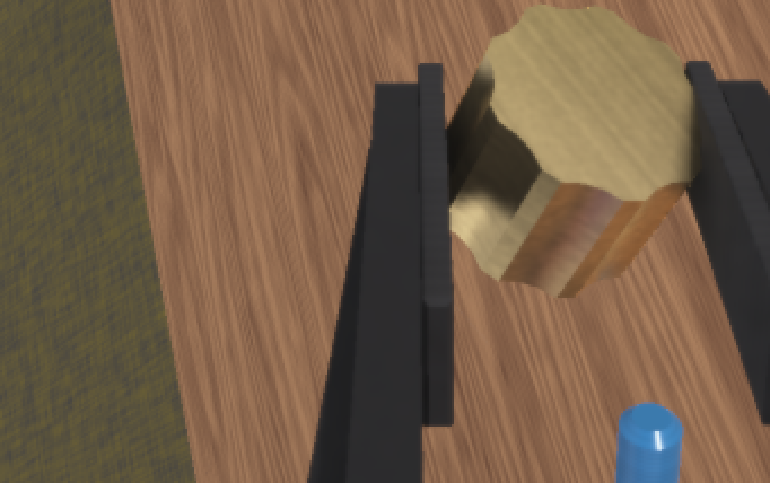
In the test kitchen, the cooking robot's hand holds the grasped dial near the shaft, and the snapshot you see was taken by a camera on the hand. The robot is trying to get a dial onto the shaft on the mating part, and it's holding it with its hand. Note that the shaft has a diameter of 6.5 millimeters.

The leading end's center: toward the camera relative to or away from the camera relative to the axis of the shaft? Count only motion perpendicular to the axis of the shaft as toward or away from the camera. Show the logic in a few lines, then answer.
Leading end at (535, 197), shaft at (651, 416)
Gap along the axis ≈ 27.6 mm
Pushed straight on, it lands at (528, 427)
Its miss has a component of 23.7 px toward the camera
Scale that way ≈ 7.14 px/mm
Offset = 23.7 / 7.14 = 3.3 mm
Answer: Toward

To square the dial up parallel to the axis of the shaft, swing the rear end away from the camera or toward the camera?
Away

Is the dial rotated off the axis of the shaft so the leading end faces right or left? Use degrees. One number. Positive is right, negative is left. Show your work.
Leading end at (535, 197)
10 mm back along its center line: (573, 137)
If it were straight, that would be at (537, 105)
The difference has a component of 37.7 px right
At about 11.15 px/mm, that's 37.7 / 11.15 = 3.4 mm
Its rear end leans asin(3.4 / 10) = 20° that way, so its leading end points left
Answer: -20

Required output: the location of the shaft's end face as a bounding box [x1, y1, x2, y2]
[631, 402, 671, 431]

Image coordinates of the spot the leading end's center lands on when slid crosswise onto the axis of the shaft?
(667, 188)

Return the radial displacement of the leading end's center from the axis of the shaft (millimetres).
12.7
